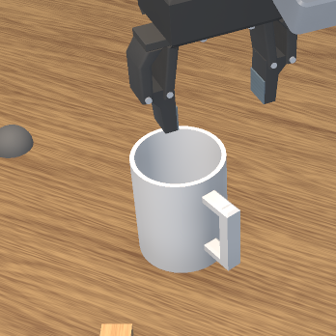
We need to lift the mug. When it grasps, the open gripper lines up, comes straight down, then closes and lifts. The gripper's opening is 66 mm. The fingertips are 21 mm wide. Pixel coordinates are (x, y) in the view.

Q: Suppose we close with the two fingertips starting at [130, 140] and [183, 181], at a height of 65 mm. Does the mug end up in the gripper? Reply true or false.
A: true
